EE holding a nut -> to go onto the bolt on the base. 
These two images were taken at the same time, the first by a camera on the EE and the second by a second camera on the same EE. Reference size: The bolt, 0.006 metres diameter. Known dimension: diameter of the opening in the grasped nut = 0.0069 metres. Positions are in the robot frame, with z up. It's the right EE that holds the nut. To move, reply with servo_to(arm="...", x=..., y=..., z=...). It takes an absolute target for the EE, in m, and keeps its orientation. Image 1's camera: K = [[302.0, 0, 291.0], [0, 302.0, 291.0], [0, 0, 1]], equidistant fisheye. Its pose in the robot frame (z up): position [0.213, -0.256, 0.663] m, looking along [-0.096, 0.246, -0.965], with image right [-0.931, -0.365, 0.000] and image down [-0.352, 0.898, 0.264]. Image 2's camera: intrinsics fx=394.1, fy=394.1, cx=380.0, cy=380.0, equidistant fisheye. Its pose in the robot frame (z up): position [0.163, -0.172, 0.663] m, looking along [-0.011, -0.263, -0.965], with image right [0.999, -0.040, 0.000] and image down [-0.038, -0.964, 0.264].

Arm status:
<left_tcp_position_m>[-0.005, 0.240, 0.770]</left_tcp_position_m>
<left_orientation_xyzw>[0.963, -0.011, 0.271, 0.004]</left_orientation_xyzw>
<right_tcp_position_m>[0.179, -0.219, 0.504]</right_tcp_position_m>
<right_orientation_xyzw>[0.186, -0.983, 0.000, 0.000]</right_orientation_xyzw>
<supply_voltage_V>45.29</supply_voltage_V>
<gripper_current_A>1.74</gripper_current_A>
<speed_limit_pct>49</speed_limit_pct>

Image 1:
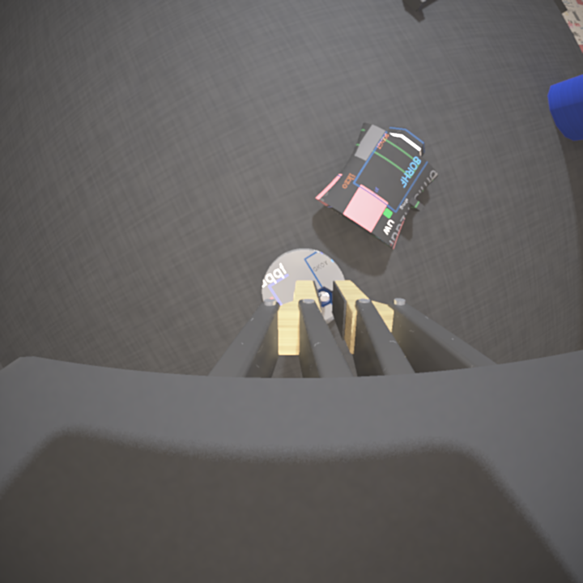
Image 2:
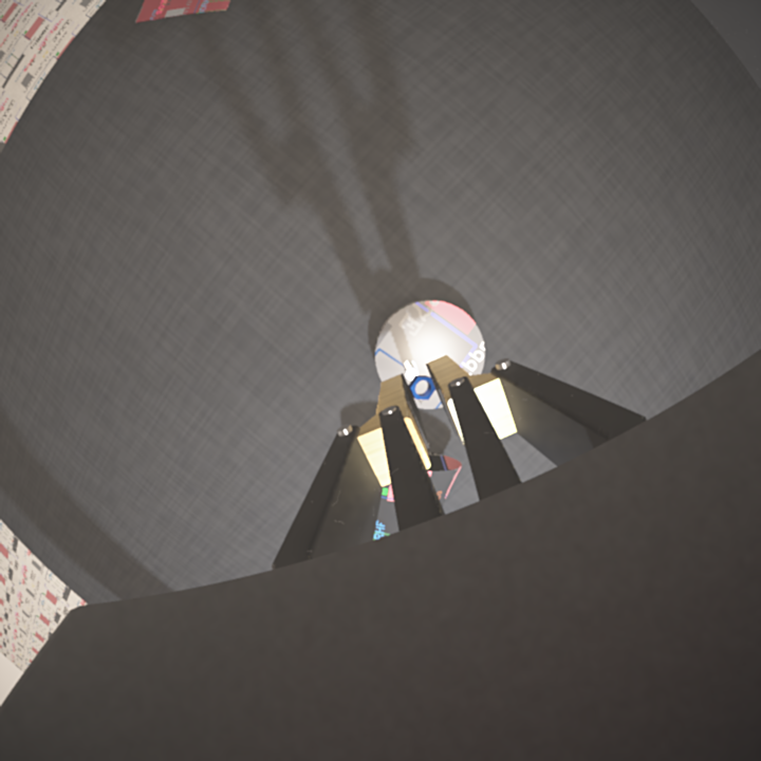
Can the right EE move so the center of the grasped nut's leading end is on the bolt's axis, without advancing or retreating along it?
servo_to(arm="right", x=0.176, y=-0.215, z=0.504)
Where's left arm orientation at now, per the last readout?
[0.963, -0.011, 0.271, 0.004]
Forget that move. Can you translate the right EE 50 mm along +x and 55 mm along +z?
servo_to(arm="right", x=0.229, y=-0.219, z=0.559)
